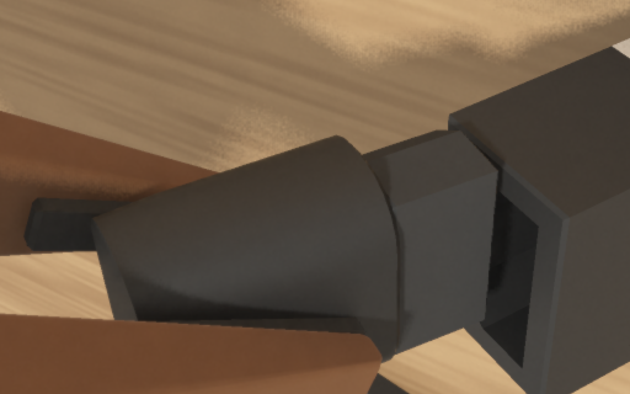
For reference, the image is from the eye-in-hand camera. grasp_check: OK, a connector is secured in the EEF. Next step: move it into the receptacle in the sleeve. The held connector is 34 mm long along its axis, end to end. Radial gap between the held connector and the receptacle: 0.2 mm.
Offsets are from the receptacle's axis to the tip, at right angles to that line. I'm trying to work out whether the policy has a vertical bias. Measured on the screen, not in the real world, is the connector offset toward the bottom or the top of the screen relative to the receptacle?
Top
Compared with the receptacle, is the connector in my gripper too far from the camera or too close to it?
It's too close to the camera.
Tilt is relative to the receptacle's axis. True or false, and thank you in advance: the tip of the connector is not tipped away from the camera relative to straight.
True
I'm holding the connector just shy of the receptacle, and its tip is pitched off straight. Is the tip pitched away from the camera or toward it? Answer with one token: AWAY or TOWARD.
TOWARD
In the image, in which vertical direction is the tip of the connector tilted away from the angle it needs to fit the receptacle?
Down
